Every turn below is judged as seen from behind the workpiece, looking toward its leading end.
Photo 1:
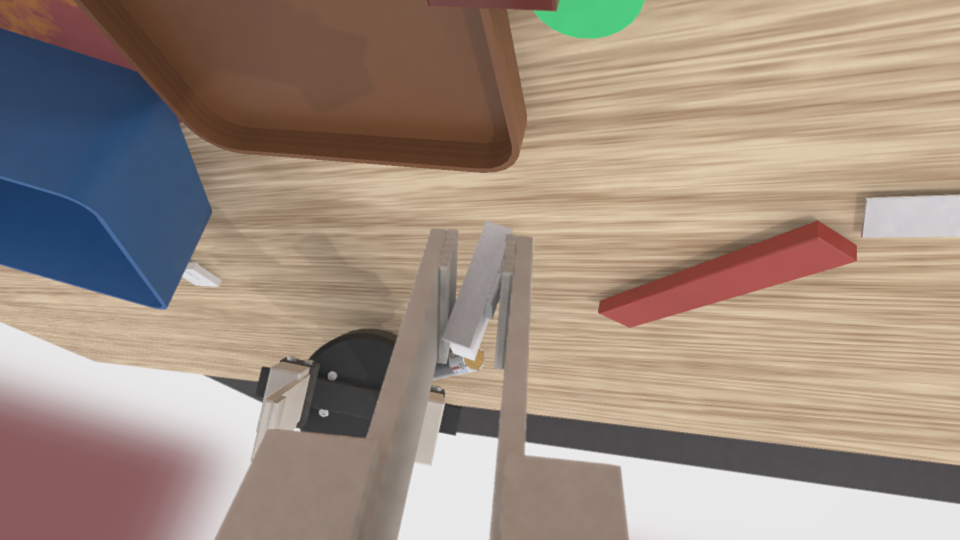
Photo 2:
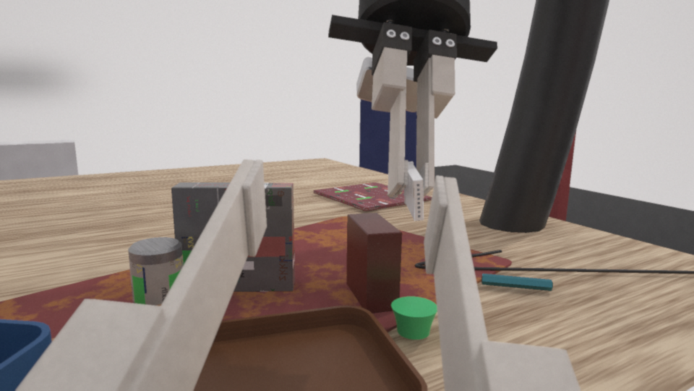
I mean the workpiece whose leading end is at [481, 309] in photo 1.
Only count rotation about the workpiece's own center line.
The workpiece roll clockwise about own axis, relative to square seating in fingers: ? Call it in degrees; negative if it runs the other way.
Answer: +14.0
